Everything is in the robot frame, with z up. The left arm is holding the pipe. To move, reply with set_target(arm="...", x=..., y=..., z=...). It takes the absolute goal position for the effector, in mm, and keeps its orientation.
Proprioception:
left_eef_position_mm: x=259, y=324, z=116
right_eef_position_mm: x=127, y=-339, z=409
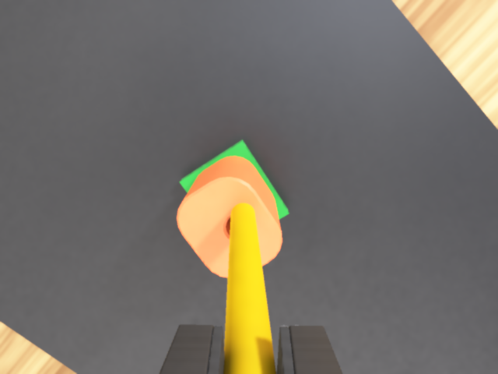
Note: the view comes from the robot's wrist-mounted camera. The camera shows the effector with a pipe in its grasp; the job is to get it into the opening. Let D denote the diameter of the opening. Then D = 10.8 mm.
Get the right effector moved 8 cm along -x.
set_target(arm="right", x=47, y=-339, z=409)
